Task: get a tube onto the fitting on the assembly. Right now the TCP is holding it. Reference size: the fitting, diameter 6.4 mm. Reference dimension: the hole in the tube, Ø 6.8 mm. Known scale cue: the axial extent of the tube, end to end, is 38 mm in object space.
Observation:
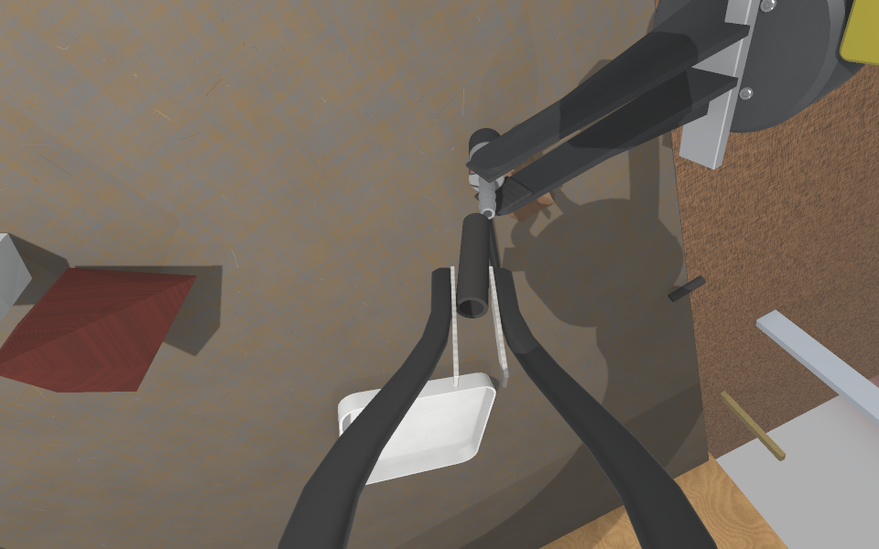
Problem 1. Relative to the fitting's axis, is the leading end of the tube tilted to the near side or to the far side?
Far side
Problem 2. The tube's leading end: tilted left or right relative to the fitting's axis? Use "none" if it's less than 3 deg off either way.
none
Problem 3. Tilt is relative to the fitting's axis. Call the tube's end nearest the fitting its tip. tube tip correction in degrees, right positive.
-2
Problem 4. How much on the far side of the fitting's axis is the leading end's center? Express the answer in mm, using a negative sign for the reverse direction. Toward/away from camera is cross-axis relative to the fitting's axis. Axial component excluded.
+0.4
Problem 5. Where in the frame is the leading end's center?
[476, 223]
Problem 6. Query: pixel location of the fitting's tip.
[487, 213]
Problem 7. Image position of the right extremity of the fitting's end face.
[494, 213]
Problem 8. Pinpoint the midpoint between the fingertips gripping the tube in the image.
[471, 271]
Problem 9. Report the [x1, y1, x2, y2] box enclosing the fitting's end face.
[480, 208, 494, 219]
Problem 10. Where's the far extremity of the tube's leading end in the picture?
[476, 233]
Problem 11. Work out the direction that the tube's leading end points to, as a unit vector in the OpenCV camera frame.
[0.10, -0.71, 0.69]
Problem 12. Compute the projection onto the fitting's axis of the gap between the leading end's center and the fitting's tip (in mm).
4.4 mm
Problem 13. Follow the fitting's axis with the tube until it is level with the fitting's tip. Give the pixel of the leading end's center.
[476, 215]
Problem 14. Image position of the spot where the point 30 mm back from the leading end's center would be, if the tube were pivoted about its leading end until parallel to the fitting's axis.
[476, 290]
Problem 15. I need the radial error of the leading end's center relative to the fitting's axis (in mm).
3.9 mm
